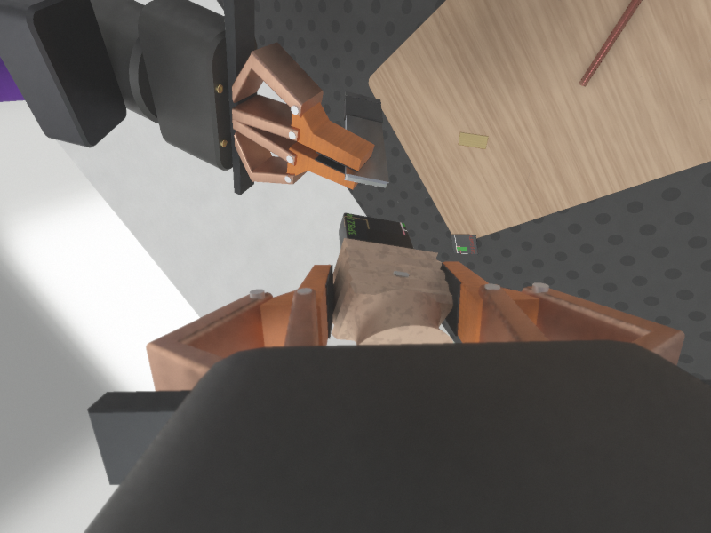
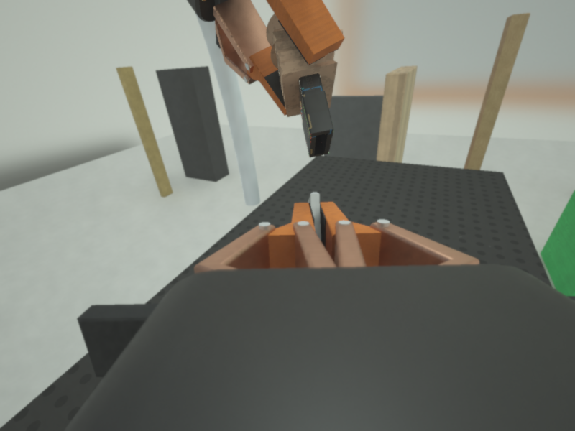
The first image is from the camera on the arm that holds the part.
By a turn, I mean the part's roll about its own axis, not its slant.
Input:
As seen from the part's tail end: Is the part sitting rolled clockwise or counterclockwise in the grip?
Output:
Clockwise

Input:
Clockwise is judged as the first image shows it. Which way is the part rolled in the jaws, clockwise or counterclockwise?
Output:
Clockwise

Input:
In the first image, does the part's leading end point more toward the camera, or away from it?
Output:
Away

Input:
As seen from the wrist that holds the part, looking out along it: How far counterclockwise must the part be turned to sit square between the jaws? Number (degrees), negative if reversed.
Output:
17

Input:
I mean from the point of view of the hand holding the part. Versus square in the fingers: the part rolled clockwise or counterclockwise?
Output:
Clockwise
